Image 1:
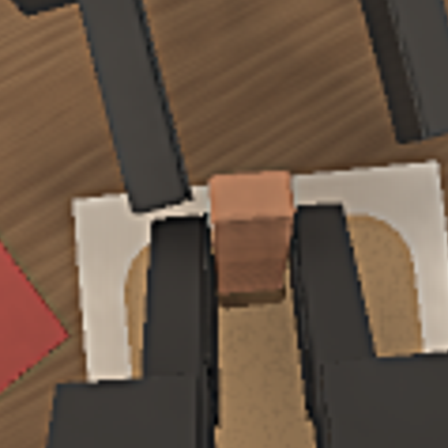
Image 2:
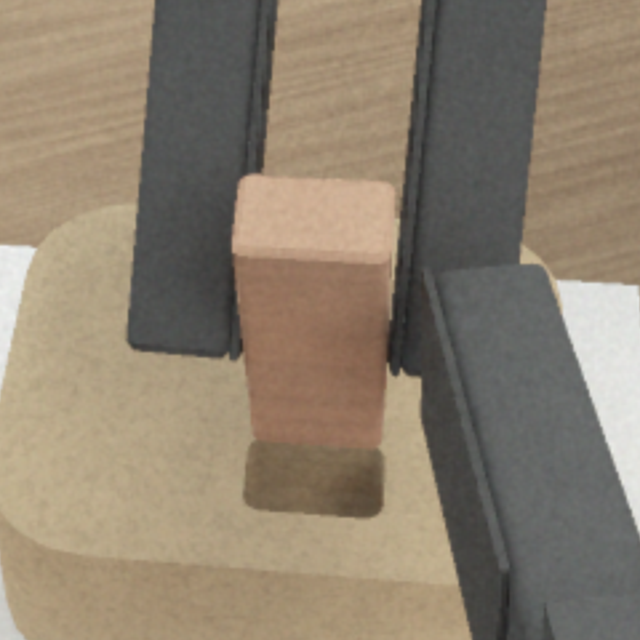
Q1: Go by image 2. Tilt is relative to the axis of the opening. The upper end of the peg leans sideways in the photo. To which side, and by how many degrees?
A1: Left, 2°

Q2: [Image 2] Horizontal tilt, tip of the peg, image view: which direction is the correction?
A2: Left

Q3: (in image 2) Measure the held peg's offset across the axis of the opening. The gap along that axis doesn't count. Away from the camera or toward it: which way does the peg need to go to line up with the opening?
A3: away

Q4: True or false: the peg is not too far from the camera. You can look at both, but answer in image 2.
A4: True

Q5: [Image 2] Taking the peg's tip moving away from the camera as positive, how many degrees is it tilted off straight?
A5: 14°

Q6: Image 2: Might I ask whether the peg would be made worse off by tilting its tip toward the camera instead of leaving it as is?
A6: No
